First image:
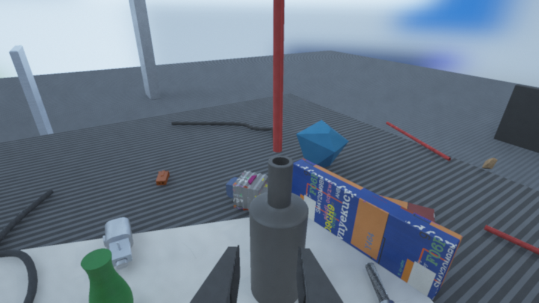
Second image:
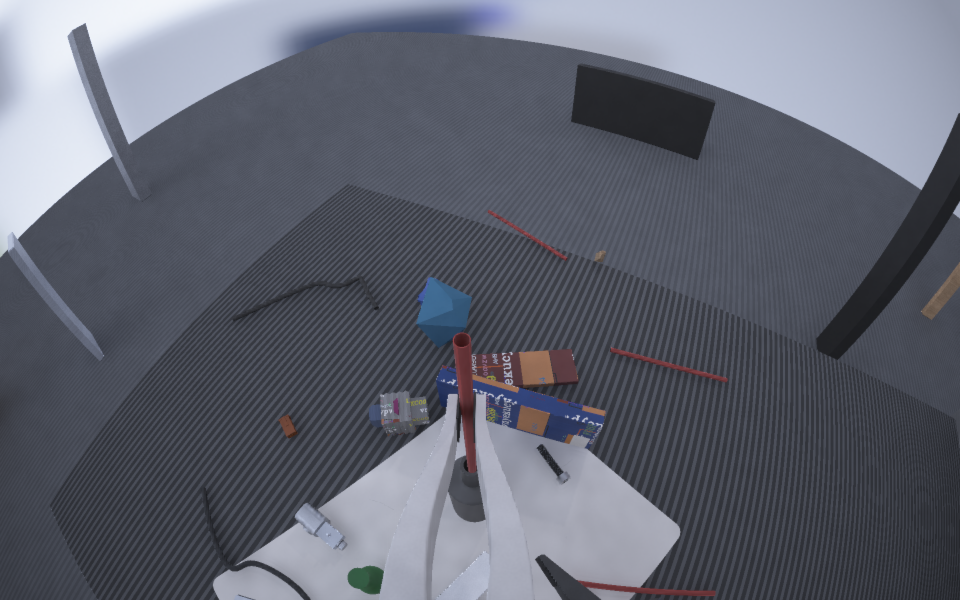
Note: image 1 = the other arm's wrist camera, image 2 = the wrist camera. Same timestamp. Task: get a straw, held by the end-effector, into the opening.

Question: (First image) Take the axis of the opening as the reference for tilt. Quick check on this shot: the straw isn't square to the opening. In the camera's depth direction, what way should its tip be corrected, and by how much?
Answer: Toward the camera, 2.6°

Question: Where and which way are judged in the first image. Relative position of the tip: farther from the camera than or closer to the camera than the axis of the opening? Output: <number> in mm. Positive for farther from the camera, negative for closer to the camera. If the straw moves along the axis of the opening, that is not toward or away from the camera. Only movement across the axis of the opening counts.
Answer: -6

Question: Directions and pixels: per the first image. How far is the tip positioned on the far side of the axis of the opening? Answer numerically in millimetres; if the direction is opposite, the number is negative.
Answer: -6
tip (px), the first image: [277, 150]
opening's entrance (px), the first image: [280, 161]
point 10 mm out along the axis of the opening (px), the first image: [281, 146]
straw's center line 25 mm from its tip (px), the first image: [277, 110]
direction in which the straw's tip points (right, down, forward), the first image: [0.01, 0.87, 0.49]
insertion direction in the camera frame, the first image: [-0.02, 0.89, 0.45]
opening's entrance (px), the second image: [471, 464]
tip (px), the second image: [472, 469]
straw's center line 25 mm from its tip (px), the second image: [471, 458]
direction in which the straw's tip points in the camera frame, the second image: [0.00, 0.62, 0.78]
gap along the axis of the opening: 10 mm
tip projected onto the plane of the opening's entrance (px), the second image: [472, 473]
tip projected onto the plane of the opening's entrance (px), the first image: [277, 165]

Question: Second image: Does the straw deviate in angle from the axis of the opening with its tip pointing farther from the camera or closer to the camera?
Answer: farther

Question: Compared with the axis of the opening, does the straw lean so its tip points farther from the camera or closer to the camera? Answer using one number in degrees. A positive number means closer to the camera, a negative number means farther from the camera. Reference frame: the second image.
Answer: -2.9
